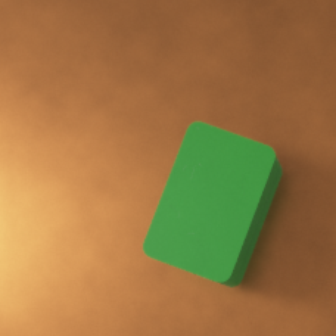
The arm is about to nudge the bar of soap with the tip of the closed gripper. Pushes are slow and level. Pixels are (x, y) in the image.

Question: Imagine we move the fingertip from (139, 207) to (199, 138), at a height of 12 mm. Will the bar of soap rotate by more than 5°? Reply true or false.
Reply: true
